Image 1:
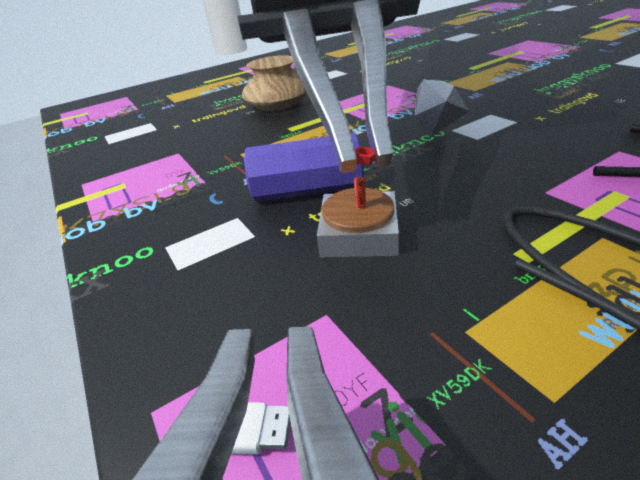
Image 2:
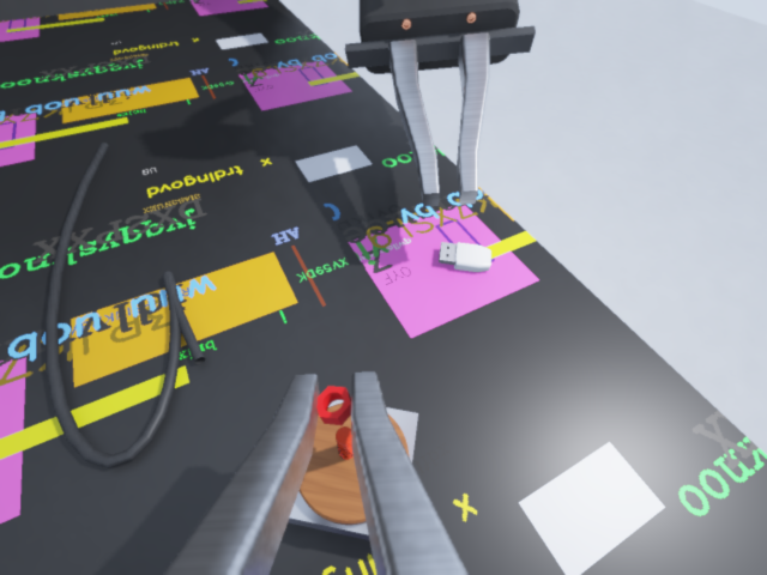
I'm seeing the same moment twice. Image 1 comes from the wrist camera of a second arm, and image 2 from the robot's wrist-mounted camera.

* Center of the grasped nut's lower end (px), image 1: (362, 160)
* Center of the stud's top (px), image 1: (359, 179)
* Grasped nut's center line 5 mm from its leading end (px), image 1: (364, 151)
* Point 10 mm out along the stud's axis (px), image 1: (358, 161)
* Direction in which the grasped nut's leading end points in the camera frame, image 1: [-0.11, 0.76, 0.65]
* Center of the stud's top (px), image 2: (344, 435)
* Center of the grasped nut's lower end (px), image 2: (337, 409)
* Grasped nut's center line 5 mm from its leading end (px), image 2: (332, 401)
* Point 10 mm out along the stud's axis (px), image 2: (342, 424)
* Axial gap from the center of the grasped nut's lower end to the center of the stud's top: 12.1 mm
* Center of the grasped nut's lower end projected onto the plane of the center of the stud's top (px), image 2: (339, 423)
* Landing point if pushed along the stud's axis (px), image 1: (363, 181)

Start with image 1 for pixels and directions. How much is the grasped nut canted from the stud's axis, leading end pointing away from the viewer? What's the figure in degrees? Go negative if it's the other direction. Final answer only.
2.9

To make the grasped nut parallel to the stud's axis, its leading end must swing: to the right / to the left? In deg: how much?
Right, 12.6°

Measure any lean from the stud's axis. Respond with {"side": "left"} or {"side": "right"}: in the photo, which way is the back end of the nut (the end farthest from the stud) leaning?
{"side": "right"}

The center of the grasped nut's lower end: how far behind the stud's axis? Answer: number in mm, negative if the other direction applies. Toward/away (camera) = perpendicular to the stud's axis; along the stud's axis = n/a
-3.4

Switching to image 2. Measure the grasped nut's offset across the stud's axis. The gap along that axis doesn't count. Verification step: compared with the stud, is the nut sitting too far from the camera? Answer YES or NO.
YES
